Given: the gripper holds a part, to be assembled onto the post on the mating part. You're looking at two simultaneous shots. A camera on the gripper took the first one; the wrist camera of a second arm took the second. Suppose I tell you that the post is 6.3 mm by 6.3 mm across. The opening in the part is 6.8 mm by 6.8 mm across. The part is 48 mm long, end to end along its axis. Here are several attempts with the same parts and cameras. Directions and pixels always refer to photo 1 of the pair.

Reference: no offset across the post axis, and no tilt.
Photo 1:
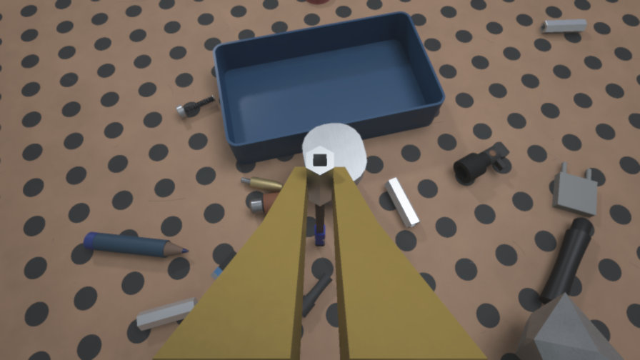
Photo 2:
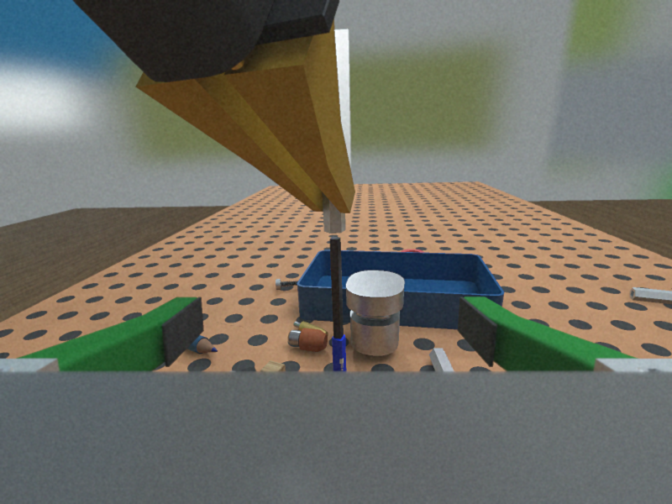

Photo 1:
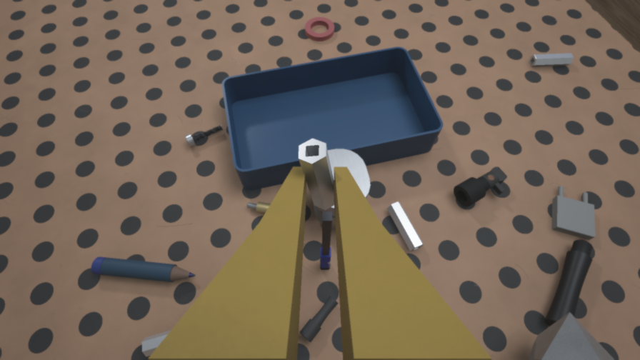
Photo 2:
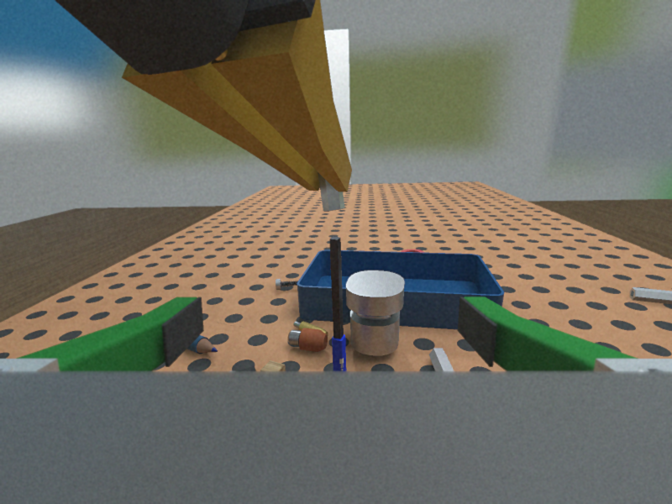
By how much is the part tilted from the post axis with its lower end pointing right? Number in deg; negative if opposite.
9

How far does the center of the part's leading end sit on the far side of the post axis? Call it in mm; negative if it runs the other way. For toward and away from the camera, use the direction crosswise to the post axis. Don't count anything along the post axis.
3.1

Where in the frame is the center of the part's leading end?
(325, 199)
